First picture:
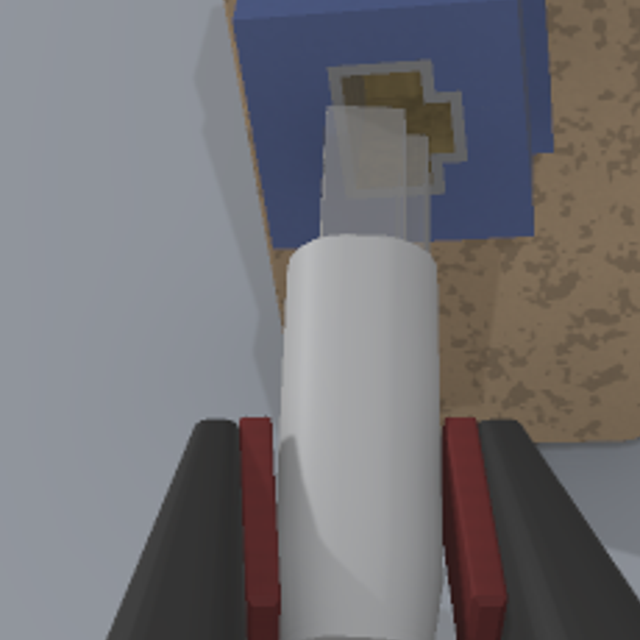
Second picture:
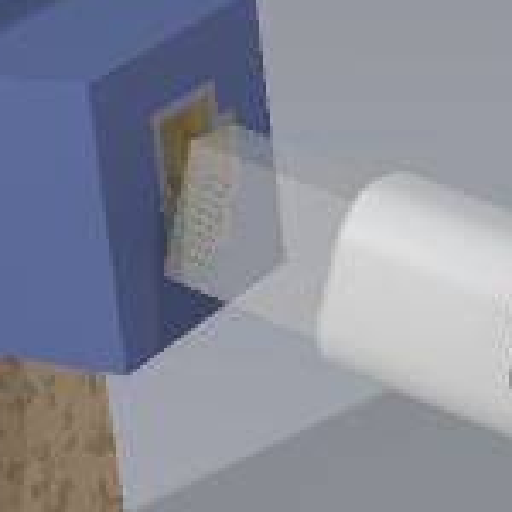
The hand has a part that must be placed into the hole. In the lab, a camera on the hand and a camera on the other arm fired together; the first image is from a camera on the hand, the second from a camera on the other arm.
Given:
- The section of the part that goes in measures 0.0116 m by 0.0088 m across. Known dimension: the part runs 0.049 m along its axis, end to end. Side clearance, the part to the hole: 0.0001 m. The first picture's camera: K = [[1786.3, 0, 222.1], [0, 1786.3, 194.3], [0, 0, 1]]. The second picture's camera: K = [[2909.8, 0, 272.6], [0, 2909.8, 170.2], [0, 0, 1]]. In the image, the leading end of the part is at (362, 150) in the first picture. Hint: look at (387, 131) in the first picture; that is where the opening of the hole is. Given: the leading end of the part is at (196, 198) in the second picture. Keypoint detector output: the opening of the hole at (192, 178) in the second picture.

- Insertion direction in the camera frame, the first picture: [0.12, -0.58, 0.80]

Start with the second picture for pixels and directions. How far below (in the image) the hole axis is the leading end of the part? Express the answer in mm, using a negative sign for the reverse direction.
1.5

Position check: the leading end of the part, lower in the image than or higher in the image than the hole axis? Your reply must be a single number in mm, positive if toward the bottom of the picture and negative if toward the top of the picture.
1.5
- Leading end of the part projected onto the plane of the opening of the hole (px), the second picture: (178, 196)
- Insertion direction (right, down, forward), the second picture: [-0.84, -0.11, 0.53]
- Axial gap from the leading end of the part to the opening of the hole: 1.7 mm
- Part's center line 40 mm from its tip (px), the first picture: (356, 566)

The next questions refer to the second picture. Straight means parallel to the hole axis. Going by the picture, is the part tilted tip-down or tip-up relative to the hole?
tip-up

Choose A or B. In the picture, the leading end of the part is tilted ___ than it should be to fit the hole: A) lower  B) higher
B
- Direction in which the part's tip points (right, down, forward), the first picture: [0.06, -0.77, 0.64]

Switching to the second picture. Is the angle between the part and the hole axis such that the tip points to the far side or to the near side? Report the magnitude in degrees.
Near side, 7 degrees

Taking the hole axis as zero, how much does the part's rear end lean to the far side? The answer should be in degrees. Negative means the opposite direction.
7
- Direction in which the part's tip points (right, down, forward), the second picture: [-0.85, -0.33, 0.41]
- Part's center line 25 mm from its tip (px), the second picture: (474, 309)

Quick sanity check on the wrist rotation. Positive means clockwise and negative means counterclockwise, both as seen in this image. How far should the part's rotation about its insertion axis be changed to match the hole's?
-10°
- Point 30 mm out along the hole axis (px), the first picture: (367, 357)
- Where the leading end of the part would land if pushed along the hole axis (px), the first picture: (363, 139)

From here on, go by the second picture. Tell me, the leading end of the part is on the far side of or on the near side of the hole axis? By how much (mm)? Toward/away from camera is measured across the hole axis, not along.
Near side, 1.7 mm

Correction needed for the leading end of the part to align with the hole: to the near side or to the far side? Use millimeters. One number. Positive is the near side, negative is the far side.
-1.7
